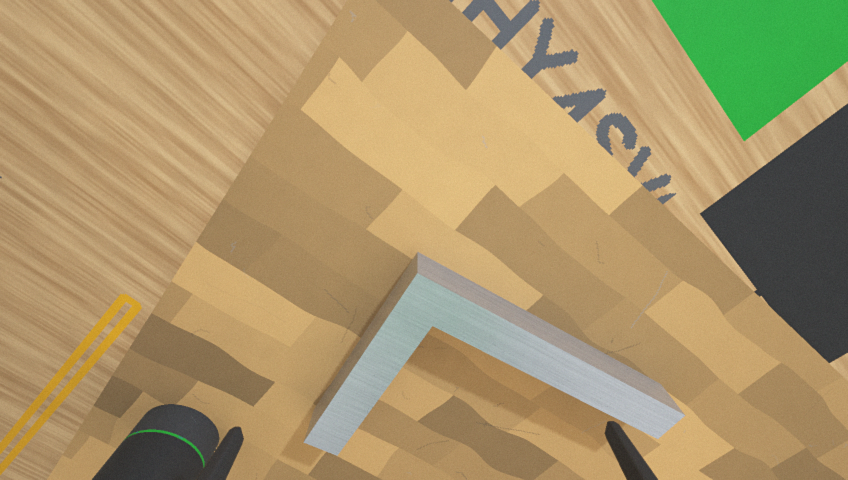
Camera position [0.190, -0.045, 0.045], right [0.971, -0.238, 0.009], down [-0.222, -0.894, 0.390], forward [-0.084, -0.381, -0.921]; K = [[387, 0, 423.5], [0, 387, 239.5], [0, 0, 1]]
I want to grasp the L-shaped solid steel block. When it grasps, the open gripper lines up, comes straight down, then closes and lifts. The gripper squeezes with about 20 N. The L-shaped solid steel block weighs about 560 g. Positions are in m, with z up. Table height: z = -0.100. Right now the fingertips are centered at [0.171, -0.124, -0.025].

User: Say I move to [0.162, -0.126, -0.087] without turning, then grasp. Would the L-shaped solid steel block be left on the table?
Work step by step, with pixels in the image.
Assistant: Open fingertips: [290, 308] and [515, 305]
Their height above the table: 0.013 m
Way in: clear.
The fingers overlap it by 0.006 m from their tips.
They meet a corner or a slope.
That's too steep for friction to hold.
Answer: Yes.

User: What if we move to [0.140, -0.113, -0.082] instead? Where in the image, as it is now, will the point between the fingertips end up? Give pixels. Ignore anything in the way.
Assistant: [337, 299]

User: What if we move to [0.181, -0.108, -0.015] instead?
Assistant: [451, 407]

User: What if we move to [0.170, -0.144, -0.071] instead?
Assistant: [433, 365]

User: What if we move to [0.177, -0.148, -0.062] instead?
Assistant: [455, 386]

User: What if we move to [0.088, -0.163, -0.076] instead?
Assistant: [257, 428]

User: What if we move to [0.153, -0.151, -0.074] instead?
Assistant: [395, 382]
